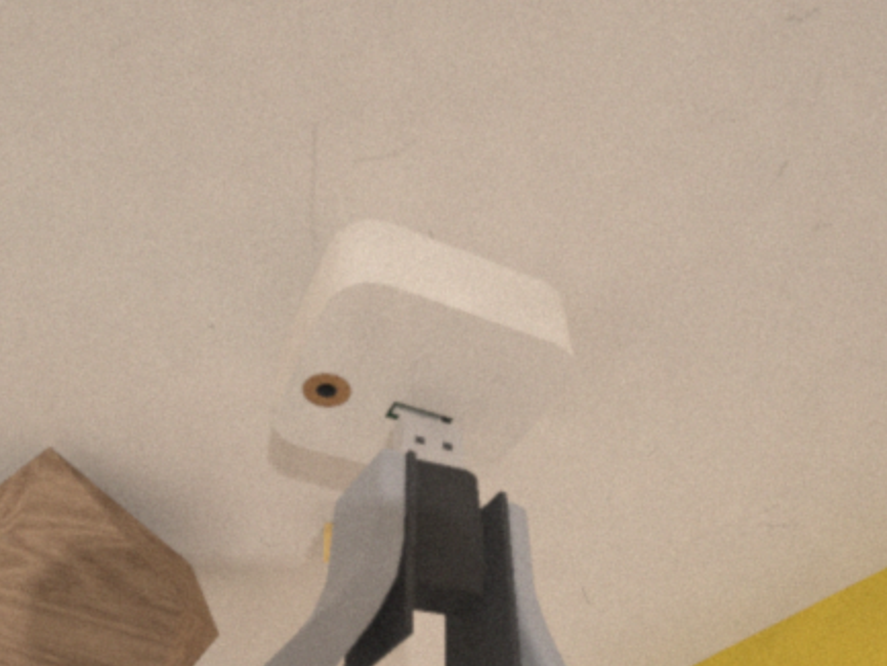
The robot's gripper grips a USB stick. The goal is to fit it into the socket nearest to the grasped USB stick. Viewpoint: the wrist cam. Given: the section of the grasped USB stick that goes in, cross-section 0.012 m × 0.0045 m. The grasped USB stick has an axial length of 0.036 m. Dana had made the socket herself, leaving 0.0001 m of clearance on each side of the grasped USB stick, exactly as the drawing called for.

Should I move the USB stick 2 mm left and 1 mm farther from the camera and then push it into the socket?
No. Turn the USB stick 4.2° clockwise, as seen from its rear end. Then make that move, and guide it straight in.
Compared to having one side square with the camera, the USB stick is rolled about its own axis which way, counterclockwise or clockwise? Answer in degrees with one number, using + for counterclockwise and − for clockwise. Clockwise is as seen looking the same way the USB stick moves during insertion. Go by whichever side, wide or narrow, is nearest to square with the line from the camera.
-23.7
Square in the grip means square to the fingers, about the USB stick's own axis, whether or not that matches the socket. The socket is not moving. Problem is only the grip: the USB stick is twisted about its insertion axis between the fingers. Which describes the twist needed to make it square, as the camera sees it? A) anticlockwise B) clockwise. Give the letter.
B
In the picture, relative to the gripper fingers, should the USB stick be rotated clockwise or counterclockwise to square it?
It should be rotated clockwise.
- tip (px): [427, 426]
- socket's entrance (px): [419, 417]
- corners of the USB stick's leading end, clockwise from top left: [401, 411], [462, 426], [453, 441], [392, 427]
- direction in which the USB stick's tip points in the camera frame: [-0.03, -0.78, 0.62]
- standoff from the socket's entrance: 3 mm
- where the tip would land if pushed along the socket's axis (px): [427, 413]
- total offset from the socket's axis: 2 mm
